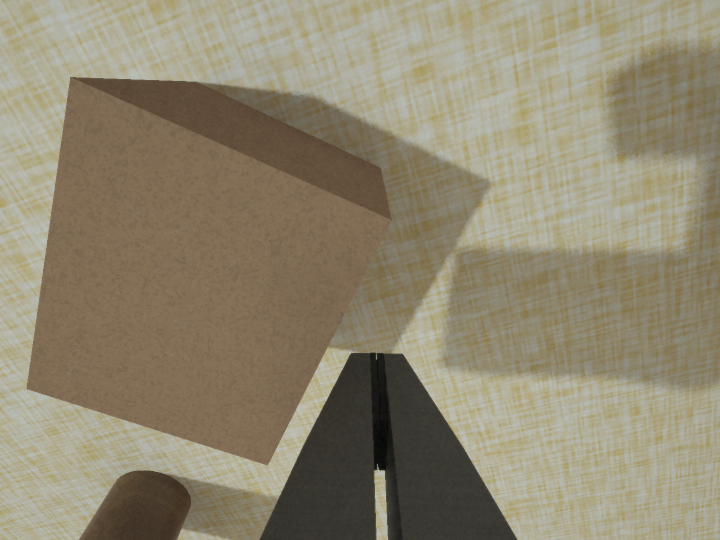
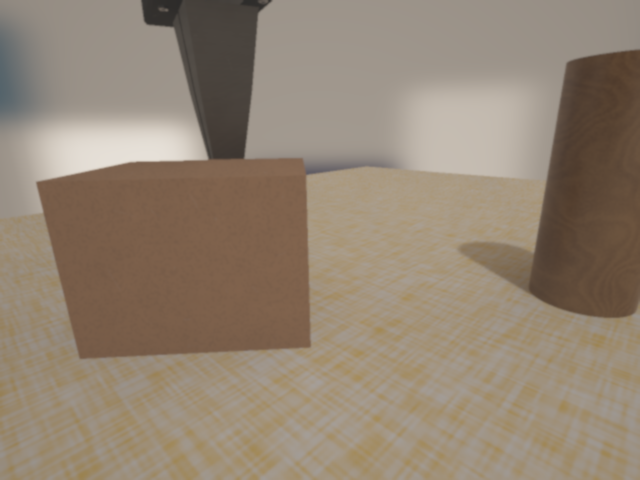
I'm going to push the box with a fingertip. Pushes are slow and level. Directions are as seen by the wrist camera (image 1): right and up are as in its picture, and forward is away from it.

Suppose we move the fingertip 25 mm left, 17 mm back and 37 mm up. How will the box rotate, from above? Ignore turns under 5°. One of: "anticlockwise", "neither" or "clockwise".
anticlockwise

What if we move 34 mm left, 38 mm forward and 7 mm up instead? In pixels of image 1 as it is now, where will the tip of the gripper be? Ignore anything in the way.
(285, 331)

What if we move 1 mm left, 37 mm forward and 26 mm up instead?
(369, 285)

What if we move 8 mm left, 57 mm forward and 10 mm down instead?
(353, 363)

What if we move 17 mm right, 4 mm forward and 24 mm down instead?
(429, 448)

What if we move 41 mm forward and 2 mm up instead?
(371, 344)

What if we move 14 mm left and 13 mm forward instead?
(333, 364)

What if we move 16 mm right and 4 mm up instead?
(430, 361)
